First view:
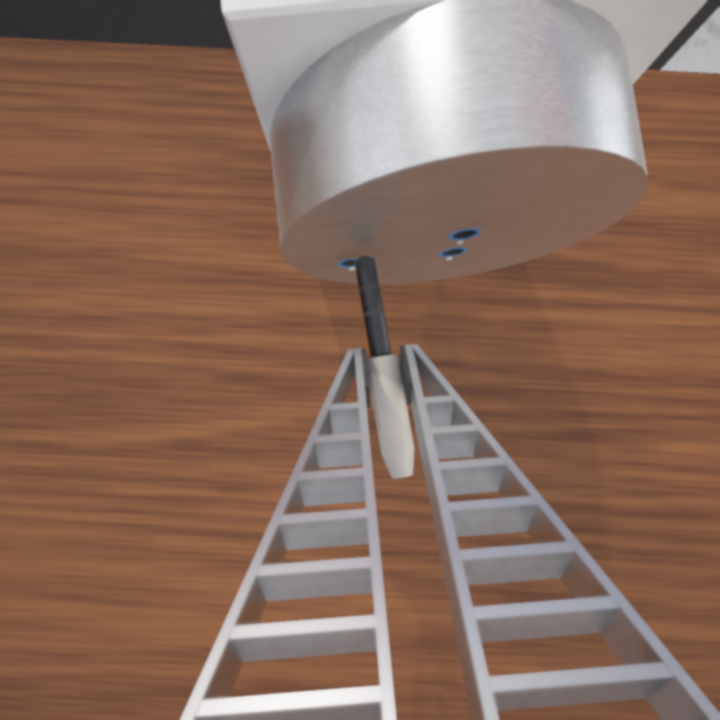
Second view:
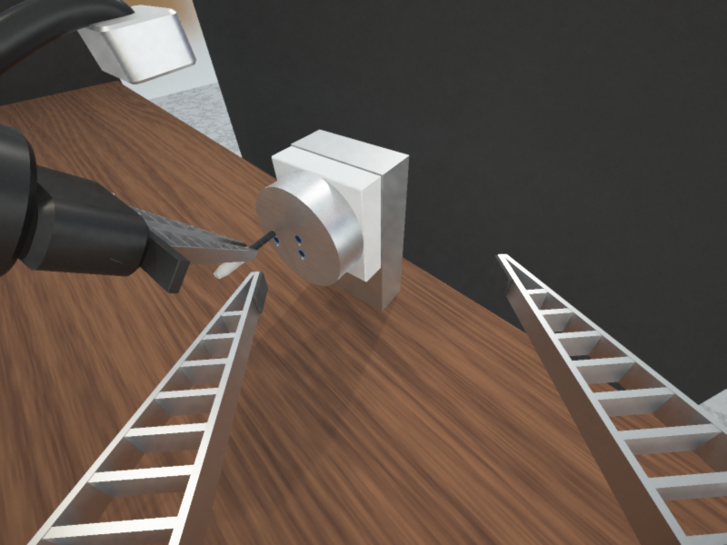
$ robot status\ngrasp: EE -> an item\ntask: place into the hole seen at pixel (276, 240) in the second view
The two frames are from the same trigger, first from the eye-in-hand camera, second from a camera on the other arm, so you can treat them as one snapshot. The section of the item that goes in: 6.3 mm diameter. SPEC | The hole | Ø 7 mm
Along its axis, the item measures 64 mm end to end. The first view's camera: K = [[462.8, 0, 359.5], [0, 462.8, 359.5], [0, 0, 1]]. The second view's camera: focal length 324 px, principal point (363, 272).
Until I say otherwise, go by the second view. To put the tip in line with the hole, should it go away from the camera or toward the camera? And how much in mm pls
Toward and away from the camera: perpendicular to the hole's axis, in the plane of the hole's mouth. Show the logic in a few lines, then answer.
The second view: tip at (274, 232), hole at (276, 240)
The first view: tip at (364, 258), hole at (352, 262)
Let g be the gap along the axis, d the offset away from the second view's camera, and s the offset downward in the second view
s ≈ -6.7 mm
In the second view it looks -2.3 mm out along the axis: 0.9 g + 0.43 d = -2.3
In the first view it looks 3.7 mm across the axis (right is positive): -0.77 d + 0.64 s = 3.7
Solving: g = 2.4 mm, d = -10.4 mm
So: away, 10.4 mm
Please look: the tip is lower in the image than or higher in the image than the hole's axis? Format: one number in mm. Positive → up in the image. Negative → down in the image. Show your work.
Tip at (274, 232), hole at (276, 240)
Gap along the axis ≈ 2.4 mm
Pushed straight in, it lands at (276, 231)
Its miss has a component of 7.4 px up in the image
Scale that way ≈ 1.12 px/mm
Offset = 7.4 / 1.12 = 6.6 mm
So: +6.6
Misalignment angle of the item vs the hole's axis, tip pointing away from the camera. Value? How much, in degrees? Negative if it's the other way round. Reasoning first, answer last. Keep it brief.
If it were straight, the item would be seen about 64° from end-on
It's seen about 62° from end-on
Its rear end leans 64 - 62 = 2° toward the camera, so its tip points away from the camera
So: +2
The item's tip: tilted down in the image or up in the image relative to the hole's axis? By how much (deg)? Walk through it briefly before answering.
Tip at (274, 232)
50 mm back along its center line: (230, 265)
If it were straight, that would be at (228, 264)
The difference has a component of 2.3 px down in the image
At about 1.27 px/mm, that's 2.3 / 1.27 = 1.8 mm
Its rear end leans asin(1.8 / 50) = 2° that way, so its tip points up in the image
So: up, 2 degrees
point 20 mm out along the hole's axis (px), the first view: (358, 324)
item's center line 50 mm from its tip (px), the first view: (393, 426)
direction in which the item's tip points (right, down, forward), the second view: [0.55, -0.61, 0.57]
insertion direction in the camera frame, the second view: [0.60, -0.58, 0.55]
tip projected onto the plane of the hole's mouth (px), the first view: (363, 250)
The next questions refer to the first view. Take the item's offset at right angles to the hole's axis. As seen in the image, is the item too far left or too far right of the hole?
Too far right
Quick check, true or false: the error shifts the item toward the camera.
True
